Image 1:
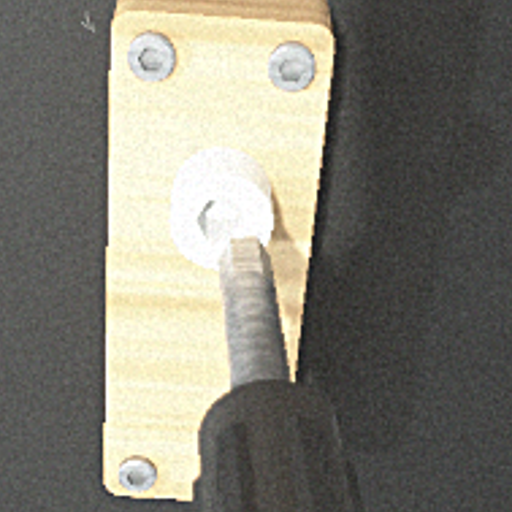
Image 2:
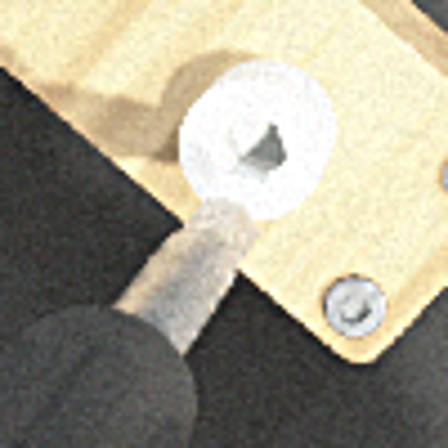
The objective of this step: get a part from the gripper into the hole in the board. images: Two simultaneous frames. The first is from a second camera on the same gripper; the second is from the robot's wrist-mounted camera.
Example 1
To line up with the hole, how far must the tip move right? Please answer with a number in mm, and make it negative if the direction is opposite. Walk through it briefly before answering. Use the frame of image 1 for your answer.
Tip at (243, 255), hole at (221, 223)
Gap along the axis ≈ 13.5 mm
Pushed straight in, it lands at (243, 209)
Its miss has a component of 21.8 px right
Scale that way ≈ 7.38 px/mm
Offset = 21.8 / 7.38 = 3.0 mm
Answer: -3.0

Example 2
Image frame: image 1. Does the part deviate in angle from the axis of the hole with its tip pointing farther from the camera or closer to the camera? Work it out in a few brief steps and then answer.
Tip at (243, 255)
30 mm back along its center line: (261, 389)
If it were straight, that would be at (244, 383)
The difference has a component of 6.3 px farther from the camera
At about 7.79 px/mm, that's 6.3 / 7.79 = 0.8 mm
Its rear end leans asin(0.8 / 30) = 2° that way, so its tip points closer to the camera
Answer: Closer

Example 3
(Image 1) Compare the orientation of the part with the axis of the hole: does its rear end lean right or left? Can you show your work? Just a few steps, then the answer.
Tip at (243, 255)
30 mm back along its center line: (261, 389)
If it were straight, that would be at (244, 383)
The difference has a component of 17.6 px right
At about 9.22 px/mm, that's 17.6 / 9.22 = 1.9 mm
Its rear end leans asin(1.9 / 30) = 4° that way, so its tip points left
Answer: Right

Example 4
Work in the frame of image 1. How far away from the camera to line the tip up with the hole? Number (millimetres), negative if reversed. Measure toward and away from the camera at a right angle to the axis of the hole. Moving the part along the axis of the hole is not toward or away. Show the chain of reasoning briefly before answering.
Image 1: tip at (243, 255), hole at (221, 223)
Image 2: tip at (224, 226), hole at (251, 150)
Let g be the gap along the axis, d the offset away from image 1's camera, and s the offset to the right in image 1
s ≈ 2.9 mm
In image 1 it looks 4.0 mm out along the axis: 0.43 g + 0.9 d - 0.02 s = 4.0
In image 2 it looks 1.7 mm across the axis (right is positive): -0.99 d - 0.1 s = 1.7
Solving: g = 13.6 mm, d = -2.0 mm
Answer: 2.0

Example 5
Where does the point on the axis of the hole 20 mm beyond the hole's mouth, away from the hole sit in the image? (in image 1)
(219, 294)

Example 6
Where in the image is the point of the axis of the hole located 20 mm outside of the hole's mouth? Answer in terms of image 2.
(213, 209)

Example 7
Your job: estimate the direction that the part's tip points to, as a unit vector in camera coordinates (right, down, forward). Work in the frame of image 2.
[0.07, -0.26, 0.96]

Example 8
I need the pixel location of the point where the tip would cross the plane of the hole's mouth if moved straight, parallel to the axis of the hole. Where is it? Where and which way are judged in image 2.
(249, 185)
